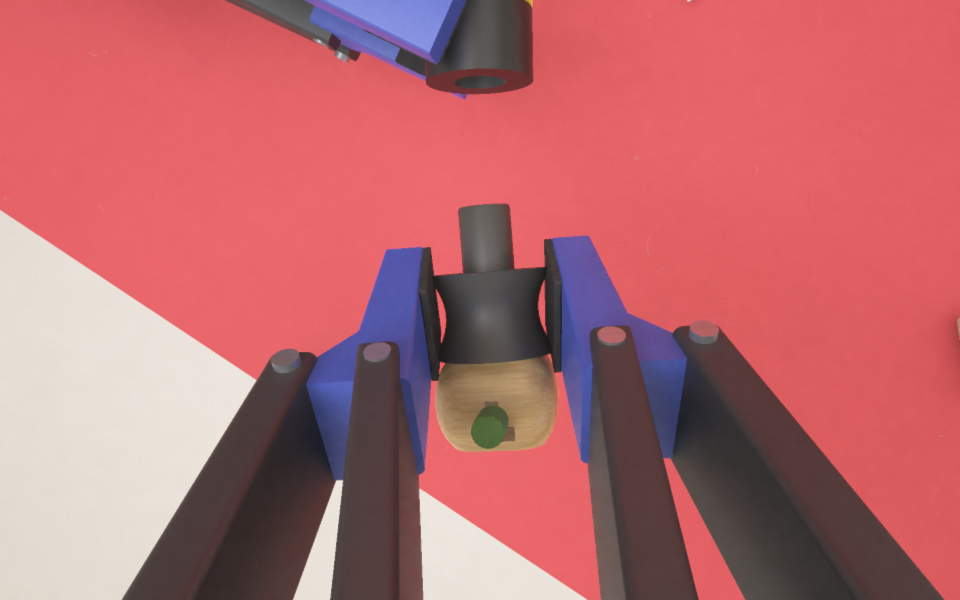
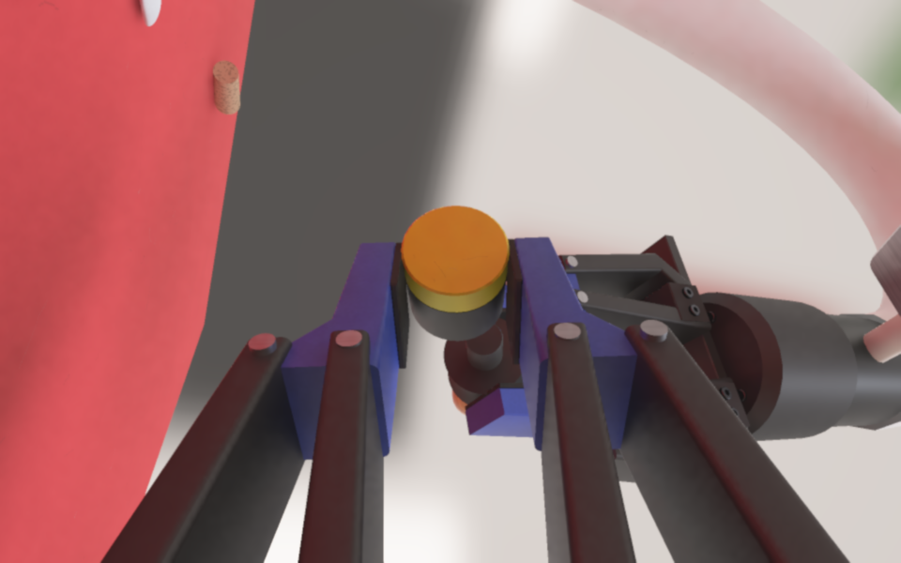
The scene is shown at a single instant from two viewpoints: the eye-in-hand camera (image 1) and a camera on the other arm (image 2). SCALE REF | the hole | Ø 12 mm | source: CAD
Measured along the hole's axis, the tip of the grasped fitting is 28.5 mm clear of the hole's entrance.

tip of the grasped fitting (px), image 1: (483, 206)
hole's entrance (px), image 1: (479, 82)
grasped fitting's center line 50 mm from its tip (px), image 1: (501, 428)
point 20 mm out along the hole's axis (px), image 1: (481, 171)
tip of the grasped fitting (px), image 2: (483, 337)
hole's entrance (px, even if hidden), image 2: (456, 298)
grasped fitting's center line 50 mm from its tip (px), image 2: (486, 384)
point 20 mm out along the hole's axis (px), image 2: (458, 330)
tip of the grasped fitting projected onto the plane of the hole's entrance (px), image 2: (486, 292)
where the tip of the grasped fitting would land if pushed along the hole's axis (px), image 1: (480, 73)
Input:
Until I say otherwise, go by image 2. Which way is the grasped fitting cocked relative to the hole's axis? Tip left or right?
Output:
left
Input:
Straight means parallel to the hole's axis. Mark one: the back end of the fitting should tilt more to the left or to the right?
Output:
left
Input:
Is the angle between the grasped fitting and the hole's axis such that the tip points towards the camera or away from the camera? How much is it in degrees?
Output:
towards, 4 degrees
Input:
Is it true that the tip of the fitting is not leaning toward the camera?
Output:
No
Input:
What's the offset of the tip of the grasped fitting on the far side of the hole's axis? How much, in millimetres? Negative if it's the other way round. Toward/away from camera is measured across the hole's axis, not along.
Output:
2
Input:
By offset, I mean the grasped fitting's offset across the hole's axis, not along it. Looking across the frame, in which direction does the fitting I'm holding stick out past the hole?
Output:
To the right.
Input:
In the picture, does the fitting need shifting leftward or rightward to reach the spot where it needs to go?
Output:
It needs shifting leftward.
